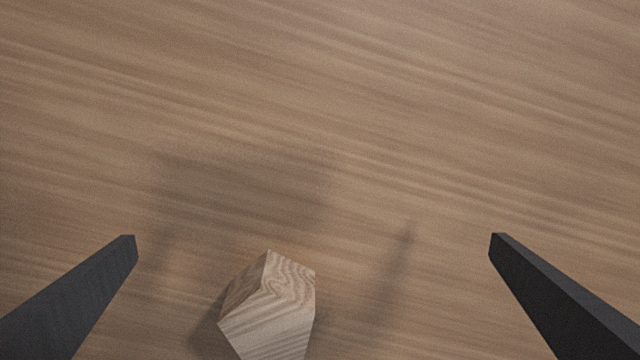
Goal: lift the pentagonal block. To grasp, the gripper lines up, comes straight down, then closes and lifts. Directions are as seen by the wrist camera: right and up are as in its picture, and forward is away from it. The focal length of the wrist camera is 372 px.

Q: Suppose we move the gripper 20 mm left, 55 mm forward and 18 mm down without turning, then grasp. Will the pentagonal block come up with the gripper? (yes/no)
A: no

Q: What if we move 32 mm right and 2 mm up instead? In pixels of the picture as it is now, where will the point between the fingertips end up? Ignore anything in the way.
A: (428, 238)
